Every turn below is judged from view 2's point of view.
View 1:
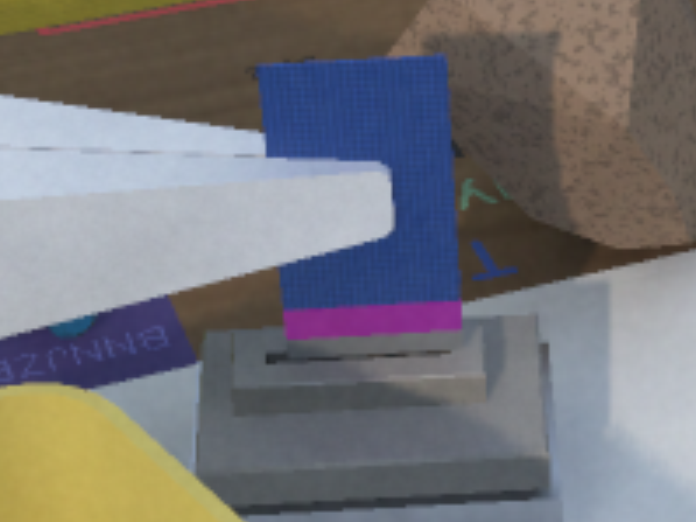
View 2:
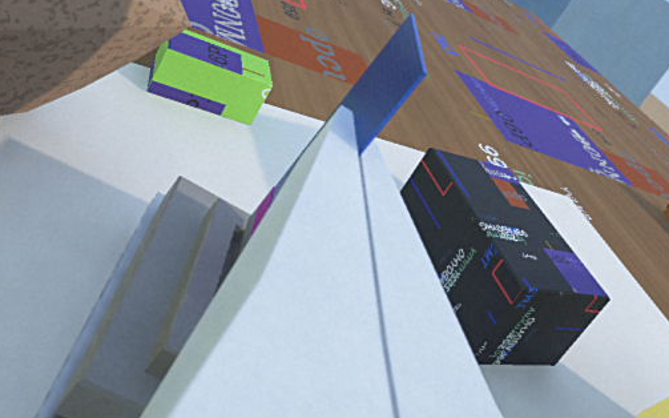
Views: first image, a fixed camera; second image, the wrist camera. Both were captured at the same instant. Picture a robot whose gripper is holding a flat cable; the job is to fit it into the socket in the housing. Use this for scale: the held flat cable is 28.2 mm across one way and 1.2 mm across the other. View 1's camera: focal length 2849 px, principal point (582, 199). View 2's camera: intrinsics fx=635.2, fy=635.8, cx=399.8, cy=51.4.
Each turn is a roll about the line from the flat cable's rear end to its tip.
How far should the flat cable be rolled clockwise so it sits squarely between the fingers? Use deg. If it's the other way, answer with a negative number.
0
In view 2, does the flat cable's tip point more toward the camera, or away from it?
away
